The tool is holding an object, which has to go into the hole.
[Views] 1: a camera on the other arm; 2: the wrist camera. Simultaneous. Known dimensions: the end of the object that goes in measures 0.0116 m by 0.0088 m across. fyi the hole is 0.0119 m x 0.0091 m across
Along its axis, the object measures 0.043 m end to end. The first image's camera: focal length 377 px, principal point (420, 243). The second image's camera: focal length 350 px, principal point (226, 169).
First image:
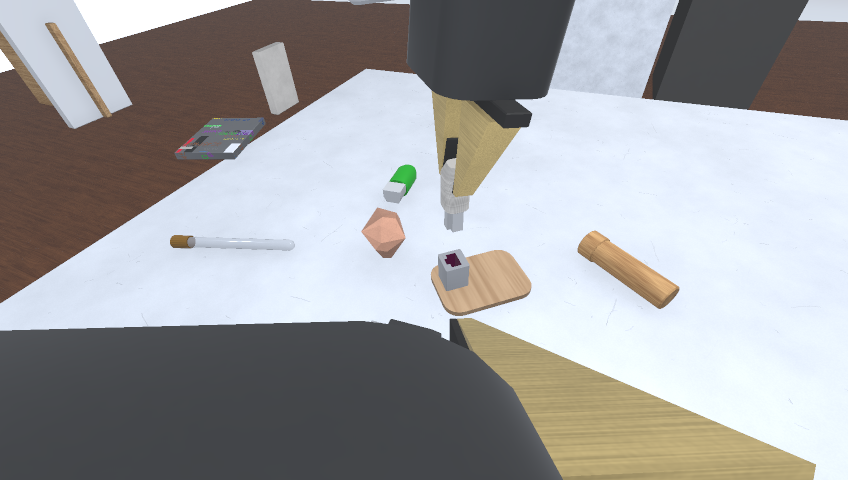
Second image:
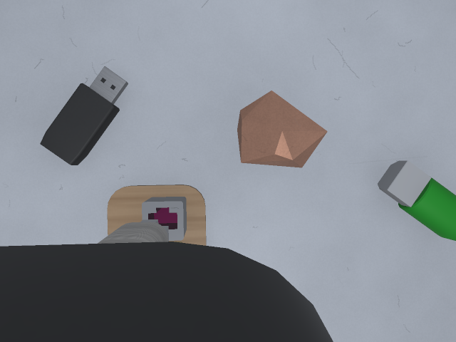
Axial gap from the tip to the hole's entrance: 29 mm
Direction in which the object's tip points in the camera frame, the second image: [-0.04, -0.03, 1.00]
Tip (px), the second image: (151, 236)
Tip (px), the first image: (454, 225)
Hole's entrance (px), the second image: (162, 221)
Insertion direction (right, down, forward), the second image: [-0.05, -0.02, 1.00]
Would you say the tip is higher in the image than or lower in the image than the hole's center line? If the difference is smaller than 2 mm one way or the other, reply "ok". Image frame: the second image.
ok
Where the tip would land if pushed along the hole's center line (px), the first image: (453, 259)
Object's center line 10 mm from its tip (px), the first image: (454, 212)
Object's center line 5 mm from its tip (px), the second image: (148, 239)
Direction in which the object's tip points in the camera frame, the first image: [0.04, 0.73, 0.68]
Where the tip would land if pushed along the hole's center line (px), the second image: (162, 221)
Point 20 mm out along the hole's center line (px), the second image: (155, 230)
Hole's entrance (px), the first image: (453, 259)
